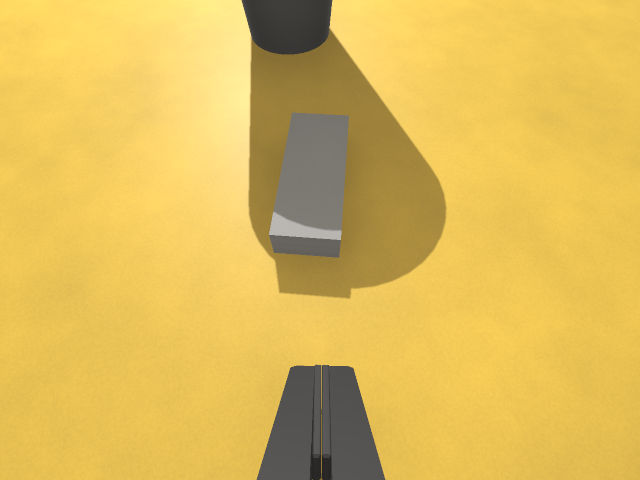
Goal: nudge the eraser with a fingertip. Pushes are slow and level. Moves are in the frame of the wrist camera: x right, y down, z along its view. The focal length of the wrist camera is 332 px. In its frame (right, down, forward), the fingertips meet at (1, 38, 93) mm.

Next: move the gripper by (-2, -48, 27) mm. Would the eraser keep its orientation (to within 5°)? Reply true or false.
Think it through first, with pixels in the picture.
The push goes from (321, 374) to (315, 211).
In the picture, it goes mostly up.
The center of mass is at (313, 179).
The push's line passes through the center of mass.
Pushing up, through the center of mass, slides it with almost no turn.
Answer: true

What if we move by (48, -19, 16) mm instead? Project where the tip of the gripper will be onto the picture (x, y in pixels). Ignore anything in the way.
(466, 295)

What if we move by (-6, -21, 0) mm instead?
(300, 298)

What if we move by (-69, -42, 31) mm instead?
(136, 227)

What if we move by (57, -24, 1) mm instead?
(524, 287)

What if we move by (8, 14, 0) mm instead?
(348, 422)
